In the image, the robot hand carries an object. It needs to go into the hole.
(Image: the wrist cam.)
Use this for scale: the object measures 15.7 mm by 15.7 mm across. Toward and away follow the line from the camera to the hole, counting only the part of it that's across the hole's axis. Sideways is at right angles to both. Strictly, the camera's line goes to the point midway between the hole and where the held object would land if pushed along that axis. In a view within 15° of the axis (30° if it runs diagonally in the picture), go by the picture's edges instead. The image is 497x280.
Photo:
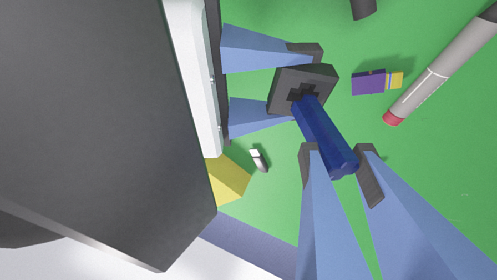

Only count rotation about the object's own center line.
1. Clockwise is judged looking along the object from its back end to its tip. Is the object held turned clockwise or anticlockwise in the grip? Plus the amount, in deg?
12.5° clockwise
